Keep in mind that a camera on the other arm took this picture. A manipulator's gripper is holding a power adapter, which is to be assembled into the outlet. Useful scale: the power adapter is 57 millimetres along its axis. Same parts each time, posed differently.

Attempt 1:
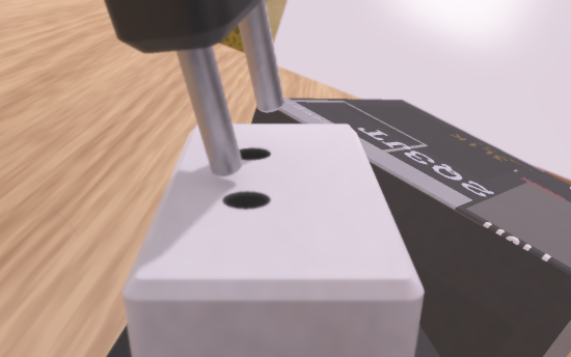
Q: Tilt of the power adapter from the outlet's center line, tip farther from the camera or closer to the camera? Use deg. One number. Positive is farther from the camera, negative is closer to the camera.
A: 9
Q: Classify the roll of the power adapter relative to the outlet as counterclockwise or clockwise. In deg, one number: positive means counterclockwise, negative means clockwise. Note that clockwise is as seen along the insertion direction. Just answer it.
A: -19
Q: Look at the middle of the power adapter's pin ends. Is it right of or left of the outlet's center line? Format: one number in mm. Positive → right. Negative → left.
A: 0.4
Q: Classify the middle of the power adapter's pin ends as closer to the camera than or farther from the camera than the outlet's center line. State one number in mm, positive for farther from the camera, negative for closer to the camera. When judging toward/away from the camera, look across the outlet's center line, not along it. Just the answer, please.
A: 6.5
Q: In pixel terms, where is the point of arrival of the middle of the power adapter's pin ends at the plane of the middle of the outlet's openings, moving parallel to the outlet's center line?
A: (251, 160)

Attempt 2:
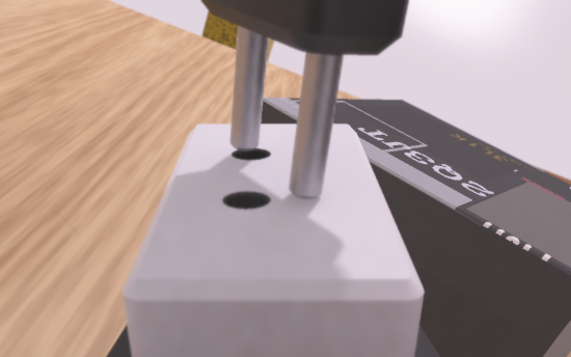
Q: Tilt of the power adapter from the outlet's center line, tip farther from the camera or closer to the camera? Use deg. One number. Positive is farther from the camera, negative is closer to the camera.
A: 0
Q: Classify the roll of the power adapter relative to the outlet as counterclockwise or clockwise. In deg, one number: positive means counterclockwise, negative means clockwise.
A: 27
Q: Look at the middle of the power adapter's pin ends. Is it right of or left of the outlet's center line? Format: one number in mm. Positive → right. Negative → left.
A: 3.2
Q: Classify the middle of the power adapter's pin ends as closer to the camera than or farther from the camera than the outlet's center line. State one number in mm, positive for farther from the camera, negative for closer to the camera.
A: 0.2
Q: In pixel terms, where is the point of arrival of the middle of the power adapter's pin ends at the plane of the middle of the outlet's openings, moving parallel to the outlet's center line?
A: (271, 174)

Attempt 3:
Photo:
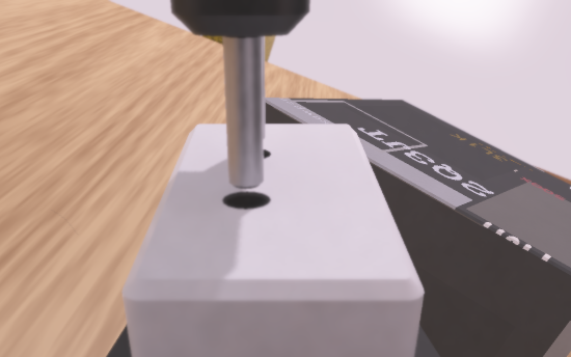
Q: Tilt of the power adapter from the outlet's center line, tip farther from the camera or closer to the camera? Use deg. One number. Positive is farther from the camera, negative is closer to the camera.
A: 0
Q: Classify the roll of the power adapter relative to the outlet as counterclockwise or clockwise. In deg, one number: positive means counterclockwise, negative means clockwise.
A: 0
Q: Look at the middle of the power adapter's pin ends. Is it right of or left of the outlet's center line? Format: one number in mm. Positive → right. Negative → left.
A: 0.0
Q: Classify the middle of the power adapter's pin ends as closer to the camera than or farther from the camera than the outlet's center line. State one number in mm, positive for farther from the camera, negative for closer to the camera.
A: 0.0
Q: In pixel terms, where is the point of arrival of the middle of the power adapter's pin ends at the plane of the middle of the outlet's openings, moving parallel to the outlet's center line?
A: (249, 174)

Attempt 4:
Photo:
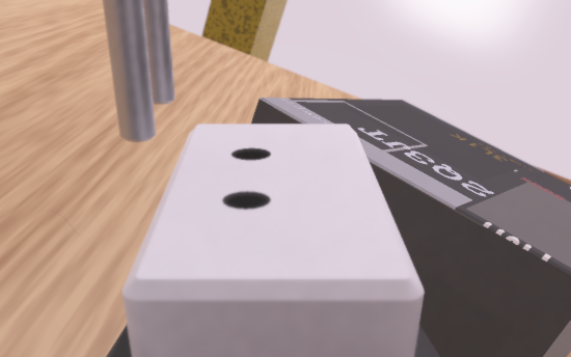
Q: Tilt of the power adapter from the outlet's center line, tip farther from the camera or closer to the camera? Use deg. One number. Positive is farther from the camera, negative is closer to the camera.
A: 0
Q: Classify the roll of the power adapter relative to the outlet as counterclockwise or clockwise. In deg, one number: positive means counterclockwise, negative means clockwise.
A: 1
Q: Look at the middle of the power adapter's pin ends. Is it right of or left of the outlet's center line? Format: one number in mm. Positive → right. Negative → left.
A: -13.0
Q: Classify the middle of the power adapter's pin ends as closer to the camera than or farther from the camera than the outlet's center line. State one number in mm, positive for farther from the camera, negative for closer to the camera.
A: 2.8
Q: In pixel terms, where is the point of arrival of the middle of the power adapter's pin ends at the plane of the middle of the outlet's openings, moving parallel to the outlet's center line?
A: (156, 171)

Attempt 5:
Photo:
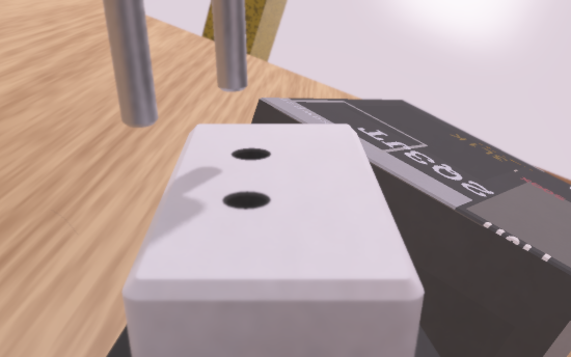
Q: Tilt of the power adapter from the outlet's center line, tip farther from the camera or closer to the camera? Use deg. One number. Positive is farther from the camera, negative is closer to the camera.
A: 2
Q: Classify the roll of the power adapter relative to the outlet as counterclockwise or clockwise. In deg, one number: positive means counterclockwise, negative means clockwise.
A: -33
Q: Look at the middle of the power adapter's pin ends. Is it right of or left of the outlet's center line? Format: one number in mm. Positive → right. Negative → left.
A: -7.5
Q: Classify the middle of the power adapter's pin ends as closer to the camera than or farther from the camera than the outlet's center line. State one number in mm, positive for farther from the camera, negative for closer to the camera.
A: 1.1
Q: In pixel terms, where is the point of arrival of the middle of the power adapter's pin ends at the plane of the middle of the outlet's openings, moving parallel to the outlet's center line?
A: (195, 173)

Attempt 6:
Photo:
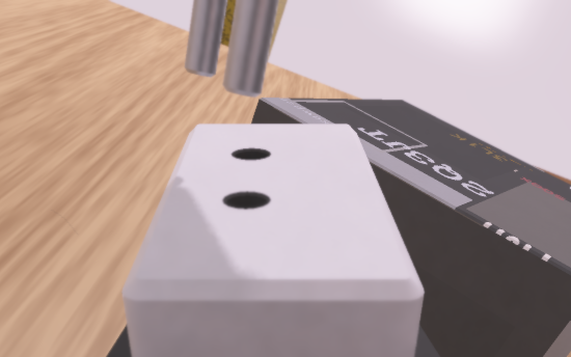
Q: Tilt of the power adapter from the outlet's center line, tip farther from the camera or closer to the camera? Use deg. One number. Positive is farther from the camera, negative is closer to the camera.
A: -8
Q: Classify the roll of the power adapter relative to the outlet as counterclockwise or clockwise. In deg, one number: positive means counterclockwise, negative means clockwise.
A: 20
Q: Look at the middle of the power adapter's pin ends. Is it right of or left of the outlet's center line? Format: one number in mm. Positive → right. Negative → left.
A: -3.7
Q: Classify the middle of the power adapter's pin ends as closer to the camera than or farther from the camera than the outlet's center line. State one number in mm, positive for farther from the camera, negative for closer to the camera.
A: -3.0
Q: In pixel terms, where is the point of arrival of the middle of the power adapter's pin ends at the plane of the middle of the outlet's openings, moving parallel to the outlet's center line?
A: (222, 182)

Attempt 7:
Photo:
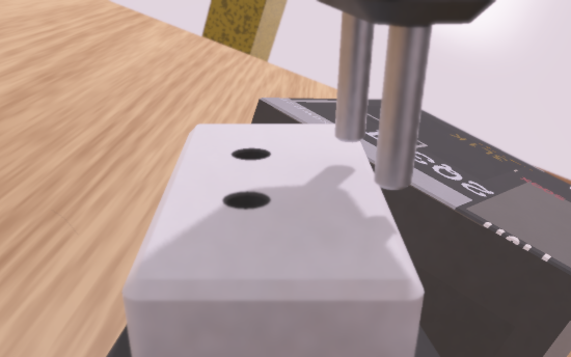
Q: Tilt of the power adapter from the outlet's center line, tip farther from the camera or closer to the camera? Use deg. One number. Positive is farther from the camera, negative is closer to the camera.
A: 0
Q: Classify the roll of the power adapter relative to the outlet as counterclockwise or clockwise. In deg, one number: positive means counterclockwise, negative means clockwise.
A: 9
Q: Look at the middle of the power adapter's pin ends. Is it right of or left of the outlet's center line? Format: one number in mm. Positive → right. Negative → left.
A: 16.2
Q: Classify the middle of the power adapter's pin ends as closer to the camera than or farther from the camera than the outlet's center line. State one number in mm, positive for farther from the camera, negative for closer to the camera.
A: -3.6
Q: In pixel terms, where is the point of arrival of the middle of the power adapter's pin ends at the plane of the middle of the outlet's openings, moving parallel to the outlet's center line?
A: (366, 186)

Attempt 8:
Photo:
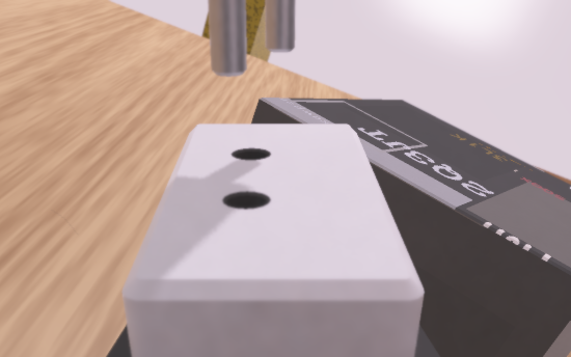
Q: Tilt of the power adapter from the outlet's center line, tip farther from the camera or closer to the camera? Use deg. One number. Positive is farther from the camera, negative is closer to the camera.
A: 0
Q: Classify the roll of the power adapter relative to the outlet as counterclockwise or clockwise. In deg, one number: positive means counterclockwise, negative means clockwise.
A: -20
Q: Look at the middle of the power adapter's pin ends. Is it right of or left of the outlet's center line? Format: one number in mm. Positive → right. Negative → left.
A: 1.4
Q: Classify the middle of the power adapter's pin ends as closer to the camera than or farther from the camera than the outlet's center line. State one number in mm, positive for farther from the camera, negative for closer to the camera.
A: 5.6
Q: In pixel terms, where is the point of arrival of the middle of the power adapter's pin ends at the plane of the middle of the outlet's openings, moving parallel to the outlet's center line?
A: (258, 162)
